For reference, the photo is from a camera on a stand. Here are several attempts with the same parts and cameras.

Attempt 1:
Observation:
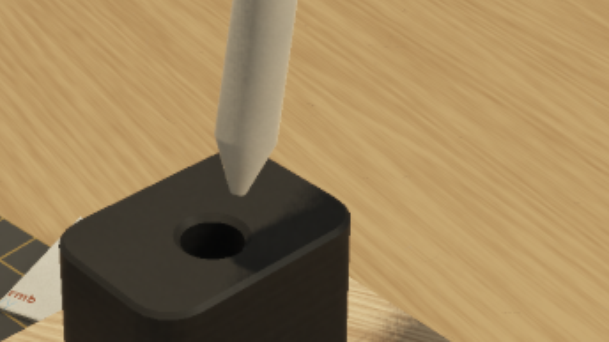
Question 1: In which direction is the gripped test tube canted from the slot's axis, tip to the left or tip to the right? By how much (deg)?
Left, 8 degrees
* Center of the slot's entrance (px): [212, 235]
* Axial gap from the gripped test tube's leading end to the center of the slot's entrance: 17.7 mm

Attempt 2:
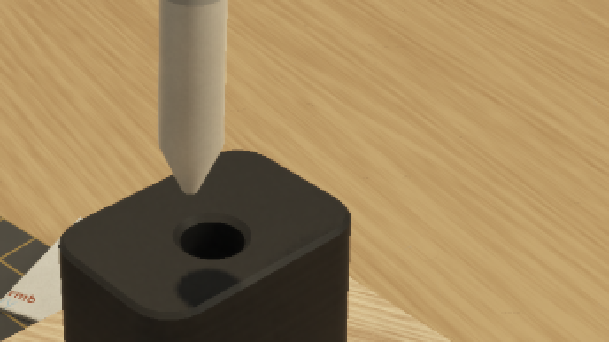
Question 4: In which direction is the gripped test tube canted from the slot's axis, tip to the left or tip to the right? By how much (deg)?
Left, 2 degrees
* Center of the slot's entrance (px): [212, 235]
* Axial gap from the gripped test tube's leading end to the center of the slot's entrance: 23.8 mm

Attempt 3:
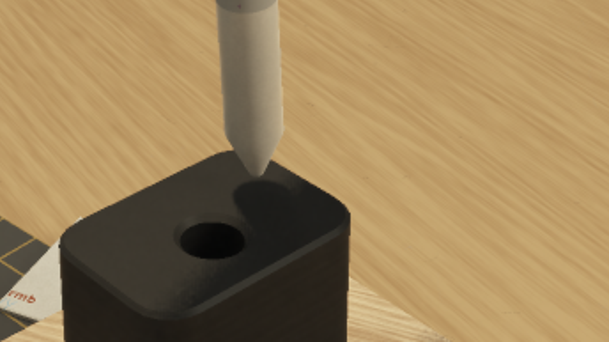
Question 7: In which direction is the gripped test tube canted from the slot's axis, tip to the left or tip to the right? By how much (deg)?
Right, 3 degrees
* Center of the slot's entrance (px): [212, 235]
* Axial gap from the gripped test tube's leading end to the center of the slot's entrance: 5.4 mm

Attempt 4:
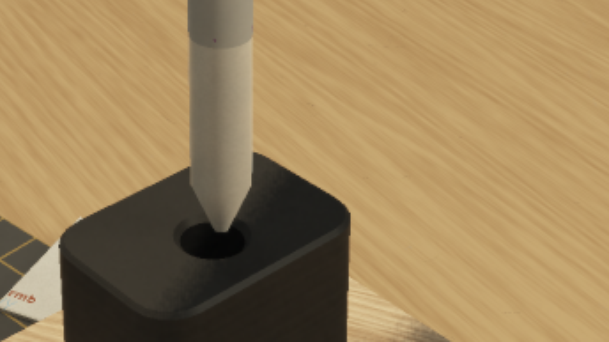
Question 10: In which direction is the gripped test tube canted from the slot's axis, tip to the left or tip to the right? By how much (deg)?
0 degrees
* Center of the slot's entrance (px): [212, 235]
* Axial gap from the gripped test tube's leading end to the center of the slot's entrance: 1.6 mm

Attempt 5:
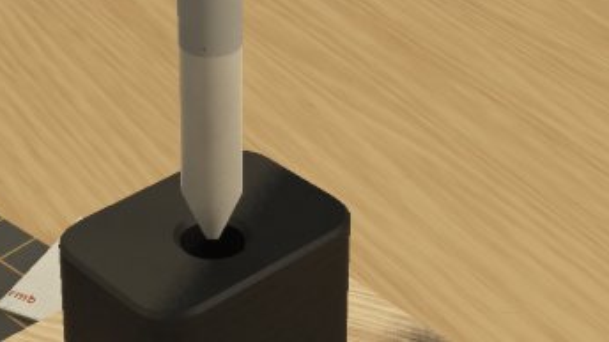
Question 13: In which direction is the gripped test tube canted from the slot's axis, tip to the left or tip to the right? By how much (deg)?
0 degrees
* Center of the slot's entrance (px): [212, 235]
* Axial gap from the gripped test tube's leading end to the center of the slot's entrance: 0.1 mm

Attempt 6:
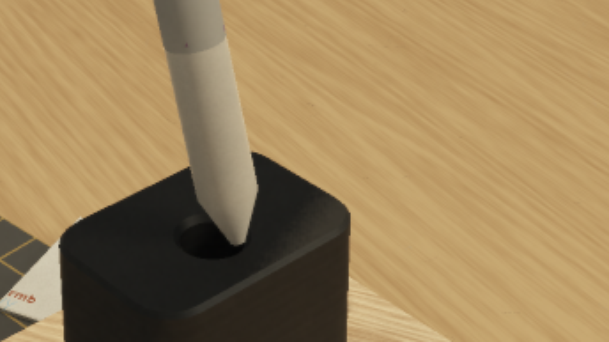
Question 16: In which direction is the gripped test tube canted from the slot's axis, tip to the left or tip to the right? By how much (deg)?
Right, 11 degrees
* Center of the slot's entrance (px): [212, 235]
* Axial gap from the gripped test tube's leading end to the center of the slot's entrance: 0.5 mm

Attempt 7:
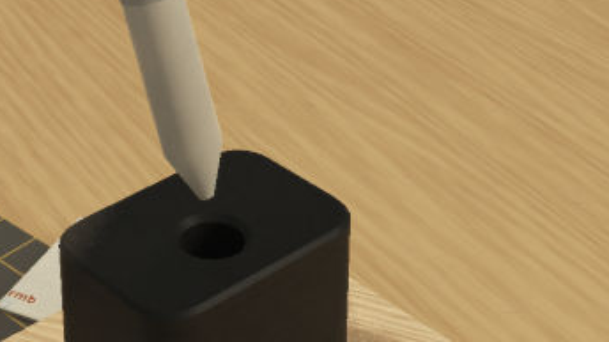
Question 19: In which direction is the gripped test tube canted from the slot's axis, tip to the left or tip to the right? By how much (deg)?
Right, 13 degrees
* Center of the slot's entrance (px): [212, 235]
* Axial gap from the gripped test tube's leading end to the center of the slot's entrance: 10.3 mm

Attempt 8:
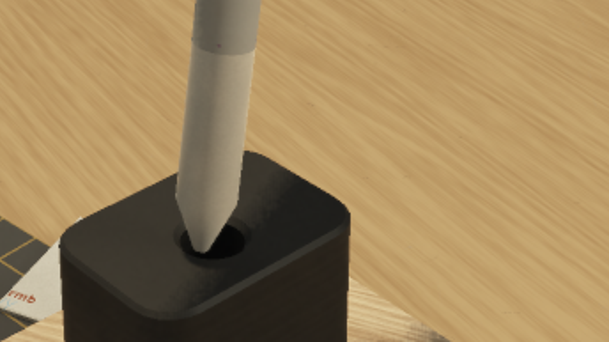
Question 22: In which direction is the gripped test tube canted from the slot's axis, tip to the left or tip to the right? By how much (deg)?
Left, 6 degrees
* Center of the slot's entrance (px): [212, 235]
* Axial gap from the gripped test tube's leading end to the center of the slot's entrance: 0.6 mm
